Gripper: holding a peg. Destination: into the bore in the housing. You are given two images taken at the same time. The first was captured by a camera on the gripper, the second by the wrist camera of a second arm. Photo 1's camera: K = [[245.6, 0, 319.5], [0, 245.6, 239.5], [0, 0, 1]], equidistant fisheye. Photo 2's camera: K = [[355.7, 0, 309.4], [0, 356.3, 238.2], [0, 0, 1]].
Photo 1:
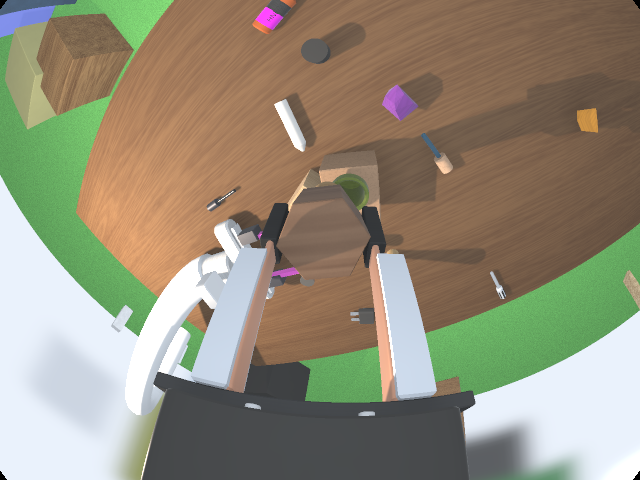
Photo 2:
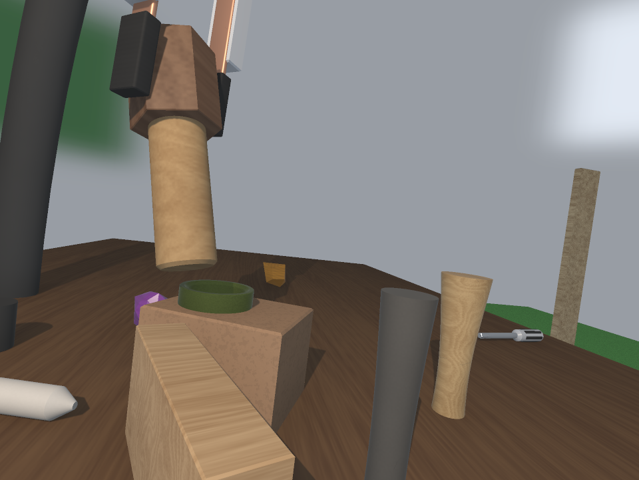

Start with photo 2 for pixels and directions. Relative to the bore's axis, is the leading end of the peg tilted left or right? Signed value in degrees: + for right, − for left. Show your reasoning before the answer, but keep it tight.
Leading end at (187, 267)
50 mm back along its center line: (181, 178)
If it were straight, that would be at (198, 174)
The difference has a component of 17.8 px left
At about 1.95 px/mm, that's 17.8 / 1.95 = 9.1 mm
Its back end leans asin(9.1 / 50) = 10° that way, so its leading end points right
So: +10
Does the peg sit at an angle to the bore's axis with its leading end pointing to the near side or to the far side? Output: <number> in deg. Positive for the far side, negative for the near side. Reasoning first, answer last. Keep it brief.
If it were straight, the peg would be seen about 81° from end-on
It's seen about 97° from end-on
Its back end leans 97 - 81 = 16° to the far side, so its leading end points to the near side
So: -16
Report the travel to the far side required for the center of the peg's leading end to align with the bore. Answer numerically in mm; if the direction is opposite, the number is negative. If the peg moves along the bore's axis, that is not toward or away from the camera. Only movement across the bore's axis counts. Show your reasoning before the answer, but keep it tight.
Photo 2: leading end at (187, 267), bore at (217, 286)
Photo 1: leading end at (327, 196), bore at (349, 195)
Let g be the gap along the axis, d the offset away from photo 2's camera, and s the offset to the right in photo 2
s ≈ -17.2 mm
In photo 2 it looks 8.7 mm out along the axis: 0.98 g + 0.19 d + 0.01 s = 8.7
In photo 1 it looks -21.9 mm across the axis (right is positive): 0.76 d + 0.65 s = -21.9
Solving: g = 11.8 mm, d = -14.1 mm
So: +14.1
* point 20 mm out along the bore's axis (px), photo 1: (348, 205)
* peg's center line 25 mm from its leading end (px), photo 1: (326, 201)
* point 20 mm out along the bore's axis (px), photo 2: (221, 252)
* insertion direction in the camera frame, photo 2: [-0.12, 0.99, 0.04]
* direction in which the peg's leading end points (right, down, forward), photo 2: [0.13, 0.98, -0.16]
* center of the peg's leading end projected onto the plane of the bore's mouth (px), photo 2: (185, 289)
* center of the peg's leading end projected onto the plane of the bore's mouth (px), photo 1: (328, 191)
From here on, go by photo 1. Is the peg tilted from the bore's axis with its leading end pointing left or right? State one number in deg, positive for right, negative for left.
-3
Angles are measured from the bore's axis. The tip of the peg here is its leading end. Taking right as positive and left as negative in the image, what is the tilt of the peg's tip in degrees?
-3°
